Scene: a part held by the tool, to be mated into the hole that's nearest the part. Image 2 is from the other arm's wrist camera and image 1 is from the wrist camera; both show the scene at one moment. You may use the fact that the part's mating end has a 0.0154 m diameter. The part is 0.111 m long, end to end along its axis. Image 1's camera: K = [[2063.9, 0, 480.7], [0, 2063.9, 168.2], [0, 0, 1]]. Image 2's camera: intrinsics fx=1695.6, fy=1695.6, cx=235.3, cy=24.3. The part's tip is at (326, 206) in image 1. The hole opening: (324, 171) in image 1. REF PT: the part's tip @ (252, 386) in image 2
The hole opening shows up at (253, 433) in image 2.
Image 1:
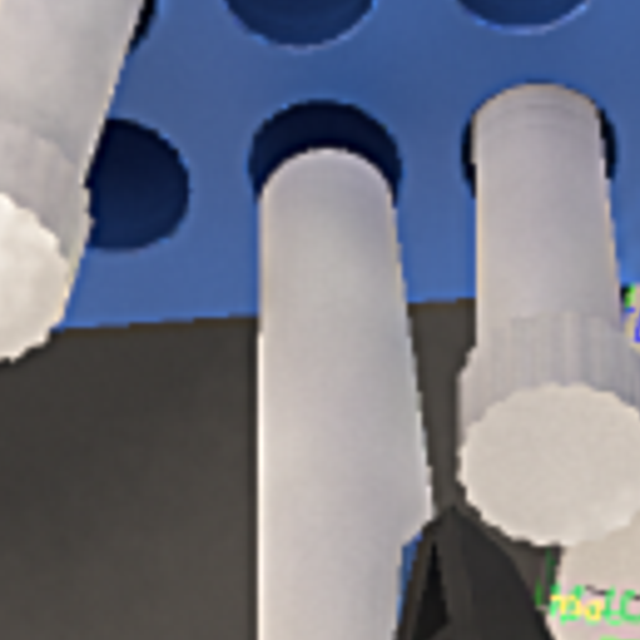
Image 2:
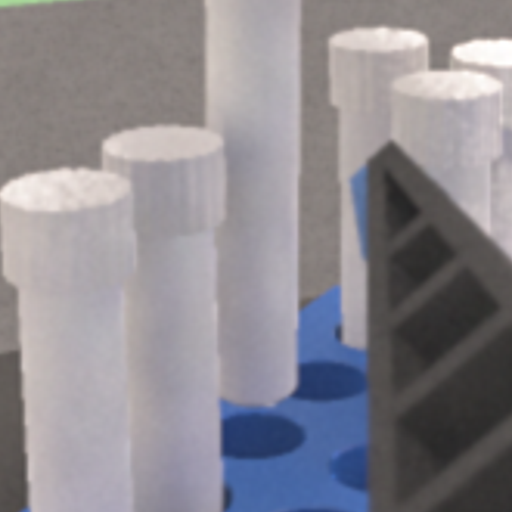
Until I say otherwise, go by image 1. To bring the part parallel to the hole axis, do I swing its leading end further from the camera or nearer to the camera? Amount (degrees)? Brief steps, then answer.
If it were straight, the part would be seen about 30° from end-on
It's seen about 25° from end-on
Its tail end leans 30 - 25 = 5° nearer to the camera, so its leading end points further from the camera
Final answer: Nearer, 5°

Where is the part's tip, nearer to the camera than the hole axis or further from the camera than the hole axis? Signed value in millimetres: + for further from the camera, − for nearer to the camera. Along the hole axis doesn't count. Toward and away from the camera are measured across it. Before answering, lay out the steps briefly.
Image 1: leading end at (326, 206), hole at (324, 171)
Image 2: leading end at (252, 386), hole at (253, 433)
Let g be the gap along the axis, d the offset away from image 1's camera, and s the offset to the right in image 1
s ≈ 0.7 mm
In image 1 it looks 4.1 mm out along the axis: 0.49 g + 0.87 d = 4.1
In image 2 it looks 8.2 mm out along the axis: 0.9 g + 0.3 d - 0.32 s = 8.2
Solving: g = 9.6 mm, d = -0.7 mm
Final answer: -0.7

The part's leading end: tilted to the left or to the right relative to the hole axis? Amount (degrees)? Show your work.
Leading end at (326, 206)
50 mm back along its center line: (340, 430)
If it were straight, that would be at (296, 470)
The difference has a component of 39.2 px to the right
At about 10.54 px/mm, that's 39.2 / 10.54 = 3.7 mm
Its tail end leans asin(3.7 / 50) = 4° that way, so its leading end points to the left
Final answer: Left, 4°
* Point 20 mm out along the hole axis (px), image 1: (314, 258)
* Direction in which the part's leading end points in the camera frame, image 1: [-0.10, -0.41, 0.91]
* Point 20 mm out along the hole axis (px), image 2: (250, 329)
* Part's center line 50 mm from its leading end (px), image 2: (252, 125)
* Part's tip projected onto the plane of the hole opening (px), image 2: (254, 436)
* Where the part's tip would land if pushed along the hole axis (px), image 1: (330, 166)
